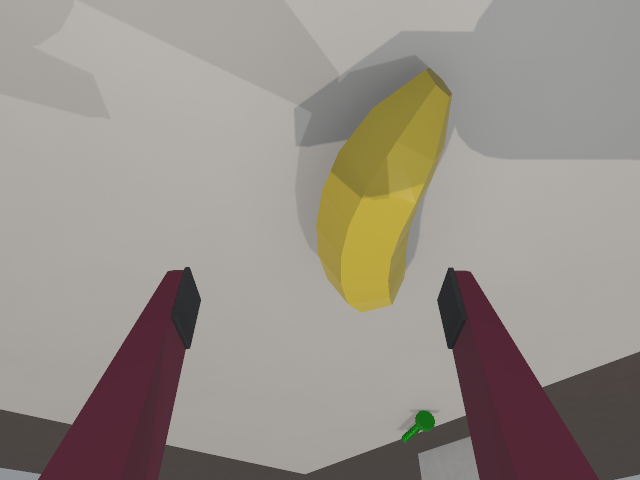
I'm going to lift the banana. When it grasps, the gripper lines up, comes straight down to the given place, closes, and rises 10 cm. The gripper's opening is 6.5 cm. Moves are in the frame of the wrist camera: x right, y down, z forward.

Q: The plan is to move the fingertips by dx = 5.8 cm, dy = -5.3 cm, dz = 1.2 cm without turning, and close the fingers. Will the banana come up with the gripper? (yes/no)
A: no

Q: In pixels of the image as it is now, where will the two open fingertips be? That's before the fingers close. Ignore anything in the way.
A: [405, 99] and [627, 99]

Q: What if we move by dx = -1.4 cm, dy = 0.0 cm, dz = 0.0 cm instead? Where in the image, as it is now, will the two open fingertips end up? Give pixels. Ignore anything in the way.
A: [141, 283] and [388, 284]

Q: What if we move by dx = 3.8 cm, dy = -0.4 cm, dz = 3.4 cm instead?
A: [334, 263] and [524, 263]
